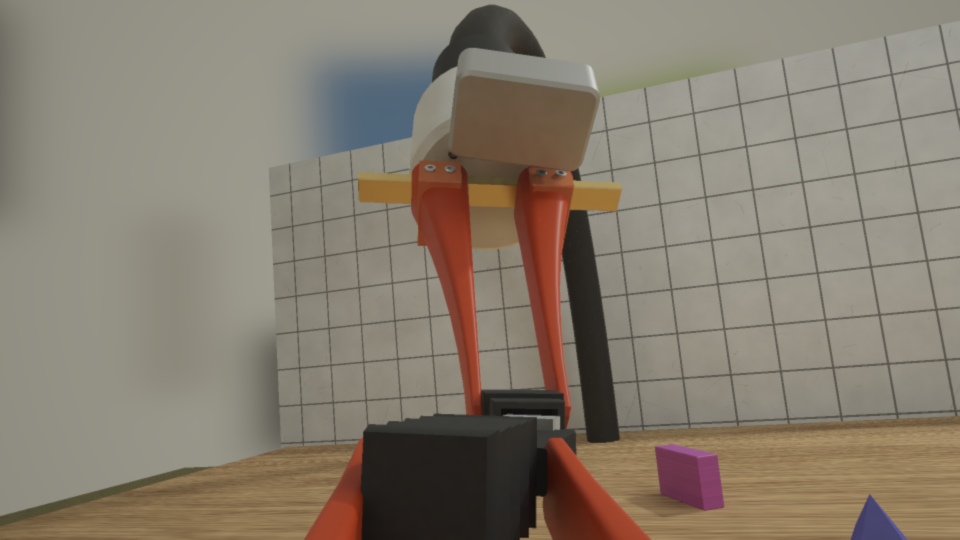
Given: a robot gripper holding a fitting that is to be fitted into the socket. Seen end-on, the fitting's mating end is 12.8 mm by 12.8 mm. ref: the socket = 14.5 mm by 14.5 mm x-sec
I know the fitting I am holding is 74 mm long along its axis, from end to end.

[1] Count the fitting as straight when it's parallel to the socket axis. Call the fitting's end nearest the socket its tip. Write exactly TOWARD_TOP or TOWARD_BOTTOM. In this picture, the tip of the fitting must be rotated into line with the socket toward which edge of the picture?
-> TOWARD_TOP
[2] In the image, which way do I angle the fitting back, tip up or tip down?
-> Tip up
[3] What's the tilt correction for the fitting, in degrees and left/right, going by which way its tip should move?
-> 21.0° left
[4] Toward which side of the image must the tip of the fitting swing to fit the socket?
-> Left
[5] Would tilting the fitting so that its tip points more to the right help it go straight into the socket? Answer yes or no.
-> no
